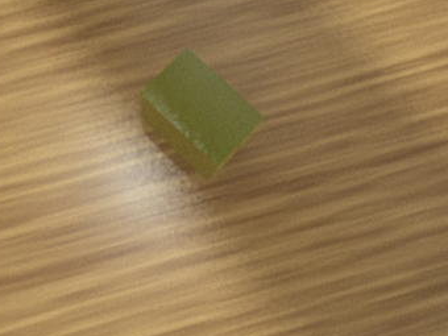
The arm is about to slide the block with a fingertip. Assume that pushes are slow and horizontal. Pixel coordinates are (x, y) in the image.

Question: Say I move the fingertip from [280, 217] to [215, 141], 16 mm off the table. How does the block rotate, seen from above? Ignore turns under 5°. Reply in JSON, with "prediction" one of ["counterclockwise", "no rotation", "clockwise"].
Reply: {"prediction": "no rotation"}
